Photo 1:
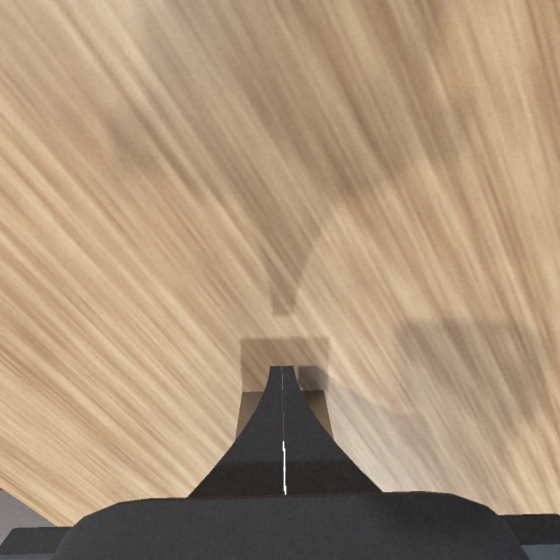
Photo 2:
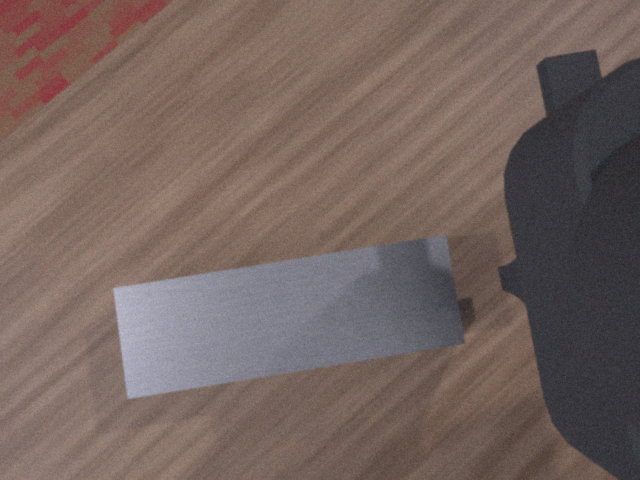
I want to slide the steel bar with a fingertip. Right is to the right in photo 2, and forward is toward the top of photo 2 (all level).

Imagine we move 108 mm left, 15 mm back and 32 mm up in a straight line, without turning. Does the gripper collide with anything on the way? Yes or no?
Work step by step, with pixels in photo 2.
Path of the gripper's tip: (511, 276) to (238, 322)
Height above the table: 21 mm to 53 mm
After 22 mm, a finger hits the steel bar at (452, 273).
Answer: Yes
